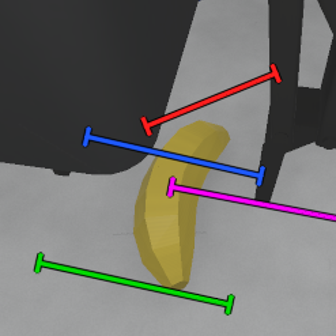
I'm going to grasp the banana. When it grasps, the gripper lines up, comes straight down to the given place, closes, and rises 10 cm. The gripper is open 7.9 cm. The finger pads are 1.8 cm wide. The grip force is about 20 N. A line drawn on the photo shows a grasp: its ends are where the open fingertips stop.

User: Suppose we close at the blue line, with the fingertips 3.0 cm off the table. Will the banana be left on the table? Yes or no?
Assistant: Yes
